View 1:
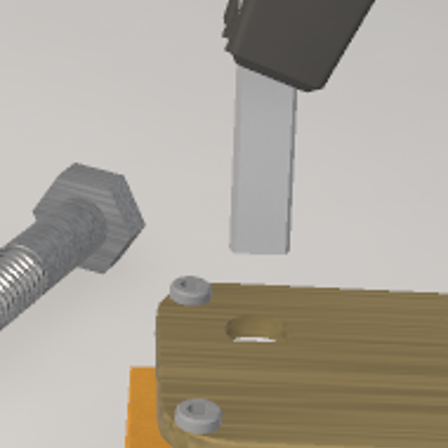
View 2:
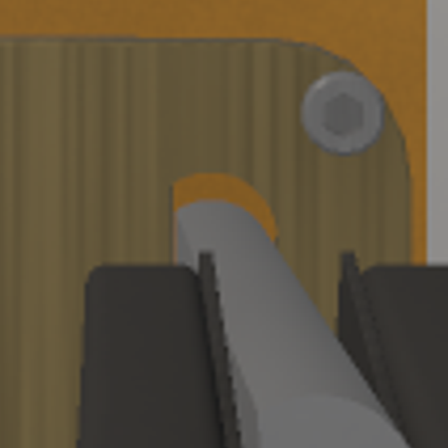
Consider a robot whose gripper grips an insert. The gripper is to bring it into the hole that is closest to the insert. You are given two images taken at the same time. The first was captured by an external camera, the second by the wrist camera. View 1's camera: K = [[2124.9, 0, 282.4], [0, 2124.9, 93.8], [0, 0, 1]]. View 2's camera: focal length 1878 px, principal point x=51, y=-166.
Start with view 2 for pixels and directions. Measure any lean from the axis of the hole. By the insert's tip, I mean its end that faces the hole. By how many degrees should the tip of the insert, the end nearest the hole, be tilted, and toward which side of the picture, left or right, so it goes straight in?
6° to the right
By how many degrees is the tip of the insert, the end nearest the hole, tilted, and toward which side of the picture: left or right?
6° to the left
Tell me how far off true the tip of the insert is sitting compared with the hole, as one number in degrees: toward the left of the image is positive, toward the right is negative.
6°
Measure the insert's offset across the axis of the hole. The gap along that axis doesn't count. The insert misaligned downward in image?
No
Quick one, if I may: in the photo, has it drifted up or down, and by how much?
Up, 1.1 mm
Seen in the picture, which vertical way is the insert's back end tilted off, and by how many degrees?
Up, 2°
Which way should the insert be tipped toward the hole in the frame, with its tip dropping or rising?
rising
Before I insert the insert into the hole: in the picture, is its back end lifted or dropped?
Lifted
